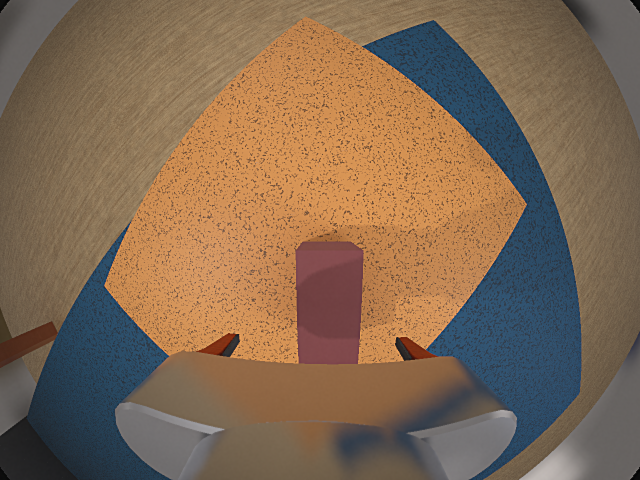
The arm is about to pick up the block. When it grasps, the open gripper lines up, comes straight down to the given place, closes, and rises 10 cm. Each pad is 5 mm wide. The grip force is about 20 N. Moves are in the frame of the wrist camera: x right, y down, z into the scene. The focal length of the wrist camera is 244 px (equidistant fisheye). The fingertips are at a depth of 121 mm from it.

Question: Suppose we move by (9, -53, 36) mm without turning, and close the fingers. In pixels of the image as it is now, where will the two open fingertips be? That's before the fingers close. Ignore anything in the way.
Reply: (267, 240) and (395, 242)

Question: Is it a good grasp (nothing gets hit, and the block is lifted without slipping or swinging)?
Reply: No.

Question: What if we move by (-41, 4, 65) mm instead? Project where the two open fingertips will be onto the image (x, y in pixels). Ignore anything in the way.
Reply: (218, 308) and (320, 314)

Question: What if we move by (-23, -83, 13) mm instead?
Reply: (208, 190) and (351, 189)
